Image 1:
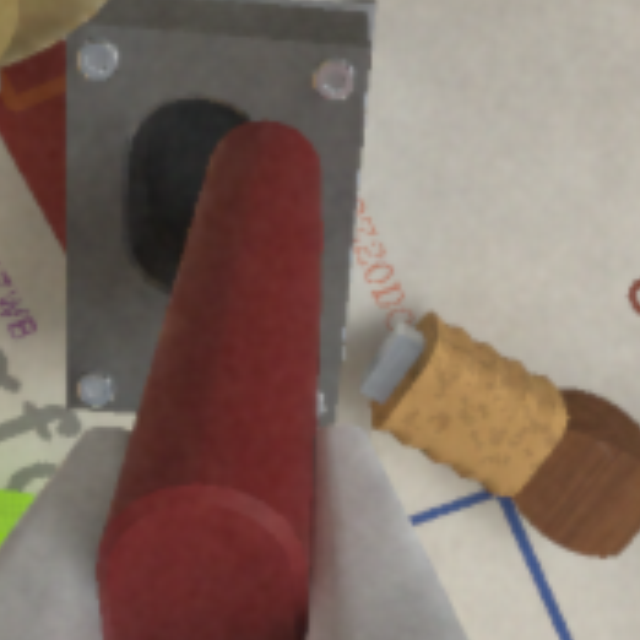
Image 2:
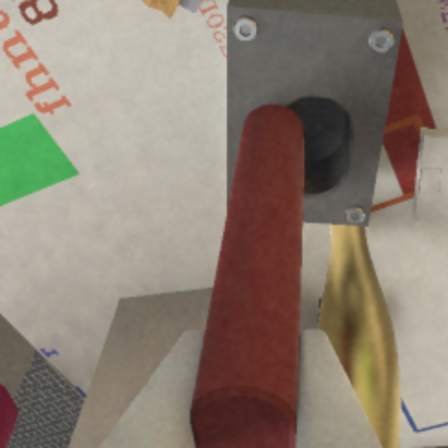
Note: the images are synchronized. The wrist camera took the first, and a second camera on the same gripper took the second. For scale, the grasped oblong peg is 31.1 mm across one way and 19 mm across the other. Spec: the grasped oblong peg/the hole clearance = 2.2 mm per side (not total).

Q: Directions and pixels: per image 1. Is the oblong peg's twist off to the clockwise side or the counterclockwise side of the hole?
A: counterclockwise
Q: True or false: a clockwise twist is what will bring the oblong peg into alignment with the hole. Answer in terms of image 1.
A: True
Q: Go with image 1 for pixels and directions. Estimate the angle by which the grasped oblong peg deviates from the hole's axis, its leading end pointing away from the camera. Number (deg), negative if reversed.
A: 0
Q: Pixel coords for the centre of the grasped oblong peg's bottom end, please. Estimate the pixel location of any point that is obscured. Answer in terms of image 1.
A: (267, 206)
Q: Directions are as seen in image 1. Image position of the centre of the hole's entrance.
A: (195, 200)
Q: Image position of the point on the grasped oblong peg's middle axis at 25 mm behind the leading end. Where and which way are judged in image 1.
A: (258, 263)
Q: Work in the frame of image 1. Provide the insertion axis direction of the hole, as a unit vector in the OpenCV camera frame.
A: [0.00, -0.41, 0.91]
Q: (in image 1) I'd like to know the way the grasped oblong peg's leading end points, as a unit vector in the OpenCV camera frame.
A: [-0.01, -0.41, 0.91]
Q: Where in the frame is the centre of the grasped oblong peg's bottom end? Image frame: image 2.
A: (274, 147)
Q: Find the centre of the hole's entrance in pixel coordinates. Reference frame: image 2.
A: (312, 149)
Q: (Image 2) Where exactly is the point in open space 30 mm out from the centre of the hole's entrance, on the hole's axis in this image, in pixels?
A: (312, 201)
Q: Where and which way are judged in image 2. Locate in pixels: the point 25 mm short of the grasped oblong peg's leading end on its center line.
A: (270, 189)
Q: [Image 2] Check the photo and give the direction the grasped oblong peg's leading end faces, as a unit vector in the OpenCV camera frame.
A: [0.00, -0.63, 0.78]
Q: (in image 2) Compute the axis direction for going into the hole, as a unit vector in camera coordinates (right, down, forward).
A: [0.00, -0.63, 0.78]
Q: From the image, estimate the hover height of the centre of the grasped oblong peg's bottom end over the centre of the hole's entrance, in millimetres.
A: 0.2
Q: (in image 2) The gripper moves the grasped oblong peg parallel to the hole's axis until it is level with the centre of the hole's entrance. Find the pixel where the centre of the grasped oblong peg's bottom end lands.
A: (274, 147)
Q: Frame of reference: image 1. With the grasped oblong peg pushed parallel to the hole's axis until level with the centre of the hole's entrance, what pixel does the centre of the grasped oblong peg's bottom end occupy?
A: (267, 205)
